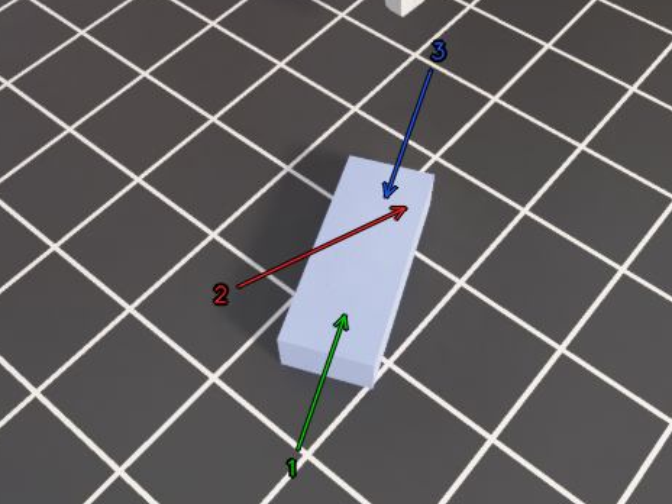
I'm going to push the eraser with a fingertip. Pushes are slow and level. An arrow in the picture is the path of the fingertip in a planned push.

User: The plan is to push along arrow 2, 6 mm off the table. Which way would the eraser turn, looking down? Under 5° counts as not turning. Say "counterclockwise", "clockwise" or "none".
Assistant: clockwise
